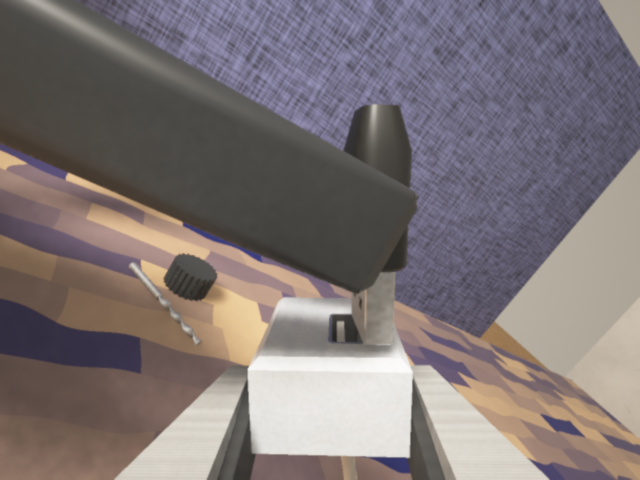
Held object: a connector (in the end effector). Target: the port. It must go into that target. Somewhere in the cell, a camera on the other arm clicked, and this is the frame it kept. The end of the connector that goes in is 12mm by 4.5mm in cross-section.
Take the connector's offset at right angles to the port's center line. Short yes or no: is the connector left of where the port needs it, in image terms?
No
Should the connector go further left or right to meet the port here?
left
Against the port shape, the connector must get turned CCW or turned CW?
CW
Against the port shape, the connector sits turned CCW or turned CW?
CCW
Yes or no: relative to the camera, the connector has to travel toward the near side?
No
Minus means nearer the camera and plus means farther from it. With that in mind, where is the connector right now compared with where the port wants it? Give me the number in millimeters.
-6.2 mm
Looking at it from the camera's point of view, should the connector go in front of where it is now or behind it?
behind
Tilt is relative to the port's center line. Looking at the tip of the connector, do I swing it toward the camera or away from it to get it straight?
Toward
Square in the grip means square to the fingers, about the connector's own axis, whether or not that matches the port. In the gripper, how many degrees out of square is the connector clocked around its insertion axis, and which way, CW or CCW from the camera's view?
7° CCW
